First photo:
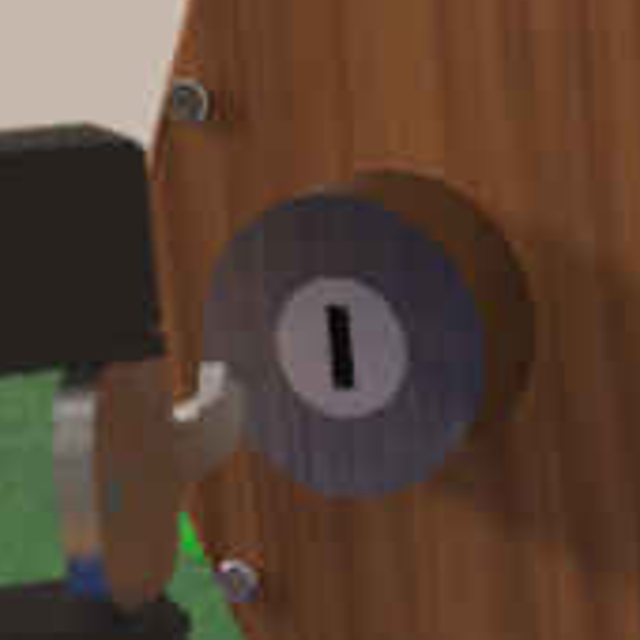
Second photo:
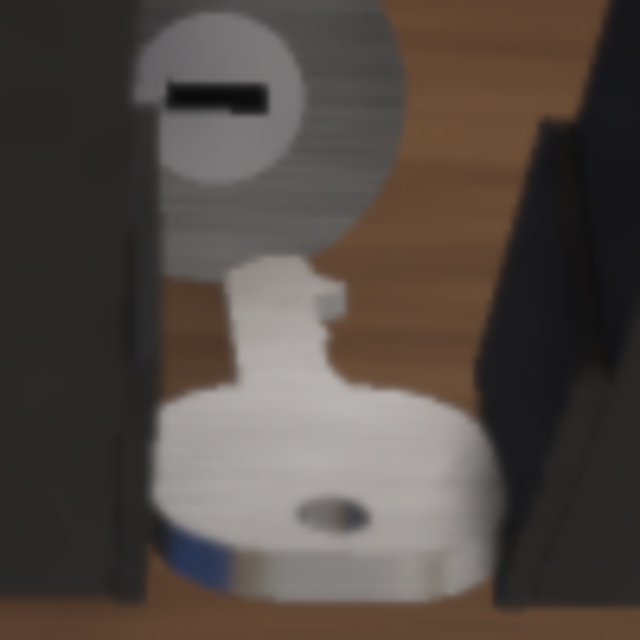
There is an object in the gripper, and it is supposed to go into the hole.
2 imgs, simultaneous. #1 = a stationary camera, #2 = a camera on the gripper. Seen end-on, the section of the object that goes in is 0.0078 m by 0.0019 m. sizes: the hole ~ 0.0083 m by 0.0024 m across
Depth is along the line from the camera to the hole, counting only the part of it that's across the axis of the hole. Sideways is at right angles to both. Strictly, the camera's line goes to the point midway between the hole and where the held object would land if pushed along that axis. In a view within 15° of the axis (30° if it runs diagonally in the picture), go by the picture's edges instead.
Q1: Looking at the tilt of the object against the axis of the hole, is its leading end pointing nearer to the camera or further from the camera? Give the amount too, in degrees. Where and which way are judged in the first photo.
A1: 11.6 degrees further
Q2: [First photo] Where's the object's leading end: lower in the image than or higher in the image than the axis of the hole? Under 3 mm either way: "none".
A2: none
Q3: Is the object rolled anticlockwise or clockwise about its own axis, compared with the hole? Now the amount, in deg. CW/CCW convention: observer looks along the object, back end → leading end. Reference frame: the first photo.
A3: 0.1 degrees anticlockwise
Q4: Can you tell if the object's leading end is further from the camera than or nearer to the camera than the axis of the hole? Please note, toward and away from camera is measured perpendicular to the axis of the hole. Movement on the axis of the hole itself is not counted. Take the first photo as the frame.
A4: Nearer
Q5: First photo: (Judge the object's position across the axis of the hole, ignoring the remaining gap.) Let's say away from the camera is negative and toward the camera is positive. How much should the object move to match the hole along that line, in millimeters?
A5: -7.9 mm
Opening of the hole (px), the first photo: [340, 347]
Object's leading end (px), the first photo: [232, 396]
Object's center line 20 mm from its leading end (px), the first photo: [160, 448]
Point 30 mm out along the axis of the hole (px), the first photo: [193, 424]
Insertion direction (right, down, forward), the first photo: [0.36, -0.31, 0.88]
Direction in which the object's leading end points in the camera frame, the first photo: [0.17, -0.27, 0.95]
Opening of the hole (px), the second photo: [217, 98]
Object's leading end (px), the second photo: [281, 269]
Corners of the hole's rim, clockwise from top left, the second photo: [165, 81], [269, 84], [268, 114], [164, 111]
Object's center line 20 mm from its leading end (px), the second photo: [307, 404]
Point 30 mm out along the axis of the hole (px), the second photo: [224, 153]
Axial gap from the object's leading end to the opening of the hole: 34.8 mm
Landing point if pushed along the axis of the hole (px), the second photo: [263, 184]
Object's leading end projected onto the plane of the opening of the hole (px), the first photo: [402, 309]
